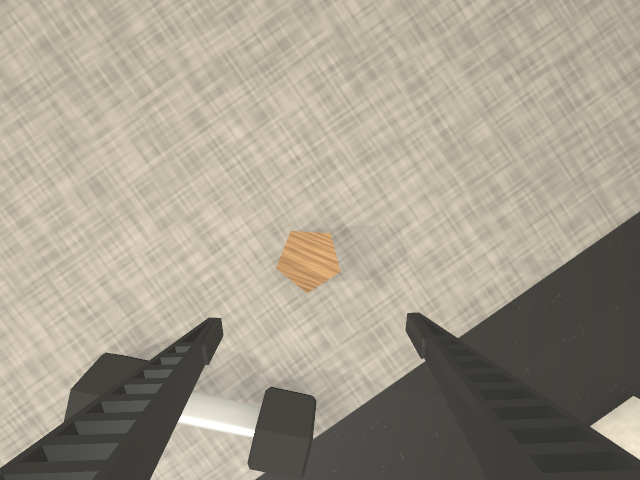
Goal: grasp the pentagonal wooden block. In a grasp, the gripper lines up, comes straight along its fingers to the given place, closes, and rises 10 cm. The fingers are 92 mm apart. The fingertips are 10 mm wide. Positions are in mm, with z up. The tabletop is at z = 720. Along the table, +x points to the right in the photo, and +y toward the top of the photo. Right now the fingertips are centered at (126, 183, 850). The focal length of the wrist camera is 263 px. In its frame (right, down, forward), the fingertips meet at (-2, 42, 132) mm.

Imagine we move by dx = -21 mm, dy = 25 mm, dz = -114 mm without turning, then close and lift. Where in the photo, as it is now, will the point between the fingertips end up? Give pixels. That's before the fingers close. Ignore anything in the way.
(291, 255)

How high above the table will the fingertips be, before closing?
16 mm

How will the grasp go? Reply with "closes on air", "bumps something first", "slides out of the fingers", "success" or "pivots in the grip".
success
